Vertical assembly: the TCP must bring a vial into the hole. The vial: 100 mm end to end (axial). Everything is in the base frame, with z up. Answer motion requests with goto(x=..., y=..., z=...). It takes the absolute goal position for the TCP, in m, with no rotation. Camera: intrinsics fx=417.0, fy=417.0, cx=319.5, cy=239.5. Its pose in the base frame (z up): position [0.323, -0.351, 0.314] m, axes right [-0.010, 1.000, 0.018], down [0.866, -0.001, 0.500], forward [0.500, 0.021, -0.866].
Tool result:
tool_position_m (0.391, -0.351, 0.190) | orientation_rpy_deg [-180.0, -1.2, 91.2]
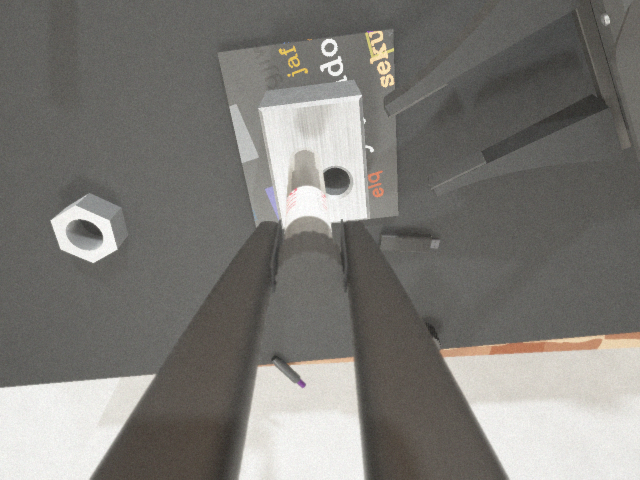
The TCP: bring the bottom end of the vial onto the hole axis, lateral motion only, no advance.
goto(x=0.409, y=-0.335, z=0.190)
